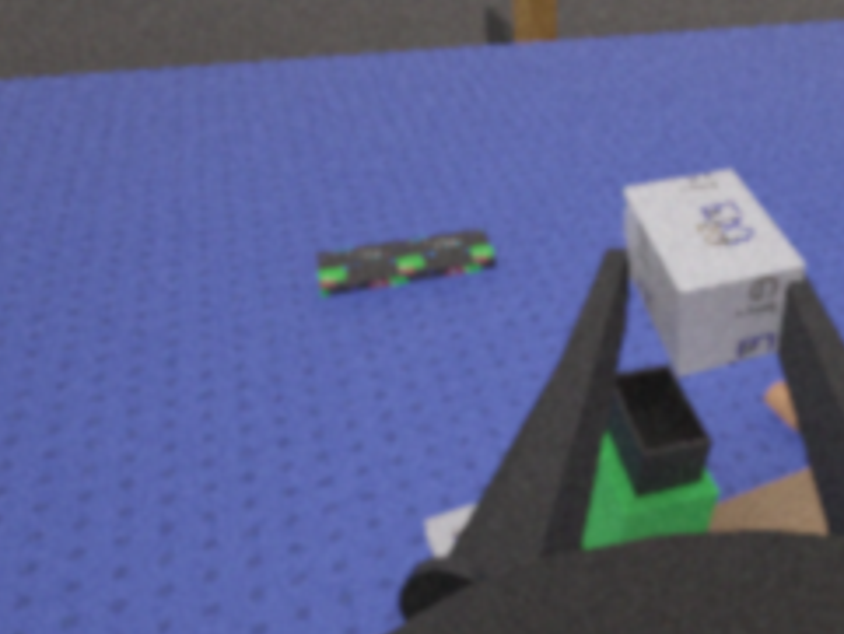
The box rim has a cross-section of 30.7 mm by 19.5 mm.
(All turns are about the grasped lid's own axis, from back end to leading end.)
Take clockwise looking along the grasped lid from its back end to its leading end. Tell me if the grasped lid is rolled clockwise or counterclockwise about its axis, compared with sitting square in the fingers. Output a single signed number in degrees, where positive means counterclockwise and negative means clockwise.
20
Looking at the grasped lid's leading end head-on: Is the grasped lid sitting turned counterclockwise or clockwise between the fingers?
clockwise
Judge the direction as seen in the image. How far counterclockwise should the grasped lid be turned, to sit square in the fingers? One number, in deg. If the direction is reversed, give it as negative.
-20
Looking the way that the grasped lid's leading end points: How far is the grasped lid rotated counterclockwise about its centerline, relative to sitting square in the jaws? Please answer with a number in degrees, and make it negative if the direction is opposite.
20
